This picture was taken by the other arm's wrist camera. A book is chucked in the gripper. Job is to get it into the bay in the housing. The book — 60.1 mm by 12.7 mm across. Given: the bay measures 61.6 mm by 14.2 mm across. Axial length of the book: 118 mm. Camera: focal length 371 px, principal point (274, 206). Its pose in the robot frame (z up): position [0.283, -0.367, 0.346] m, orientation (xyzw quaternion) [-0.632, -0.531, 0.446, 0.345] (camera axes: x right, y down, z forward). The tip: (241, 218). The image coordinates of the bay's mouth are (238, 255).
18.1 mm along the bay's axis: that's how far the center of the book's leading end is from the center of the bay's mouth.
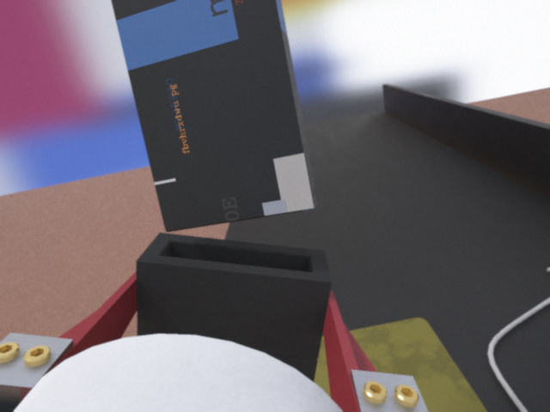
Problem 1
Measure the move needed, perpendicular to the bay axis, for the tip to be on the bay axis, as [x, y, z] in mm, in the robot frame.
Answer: [-3.4, 0.1, -0.2]
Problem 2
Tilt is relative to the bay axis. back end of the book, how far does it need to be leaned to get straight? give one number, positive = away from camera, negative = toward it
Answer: -13°
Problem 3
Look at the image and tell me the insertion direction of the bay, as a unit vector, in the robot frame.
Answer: [0.03, -0.30, -0.95]
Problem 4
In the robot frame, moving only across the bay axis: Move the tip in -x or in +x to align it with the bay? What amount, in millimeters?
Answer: 3.4 mm -x
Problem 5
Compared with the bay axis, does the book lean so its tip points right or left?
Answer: Right
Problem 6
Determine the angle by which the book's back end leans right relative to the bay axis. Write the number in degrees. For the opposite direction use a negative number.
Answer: -16
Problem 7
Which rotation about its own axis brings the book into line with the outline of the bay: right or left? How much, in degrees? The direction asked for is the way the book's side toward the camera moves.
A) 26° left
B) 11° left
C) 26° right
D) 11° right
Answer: D
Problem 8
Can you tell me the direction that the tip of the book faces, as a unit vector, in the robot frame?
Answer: [0.25, -0.01, -0.97]
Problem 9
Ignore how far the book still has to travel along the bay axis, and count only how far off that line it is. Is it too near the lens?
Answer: Yes
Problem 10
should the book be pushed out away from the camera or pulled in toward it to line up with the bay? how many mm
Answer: pushed out away from the camera, 3.4 mm
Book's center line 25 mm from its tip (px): (228, 155)
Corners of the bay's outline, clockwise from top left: (170, 240), (310, 255), (312, 271), (159, 255)
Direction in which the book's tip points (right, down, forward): [0.19, 0.97, 0.12]
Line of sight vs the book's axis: 82°
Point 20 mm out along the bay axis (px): (242, 210)
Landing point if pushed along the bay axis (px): (237, 259)
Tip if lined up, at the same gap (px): (241, 215)
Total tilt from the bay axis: 21°
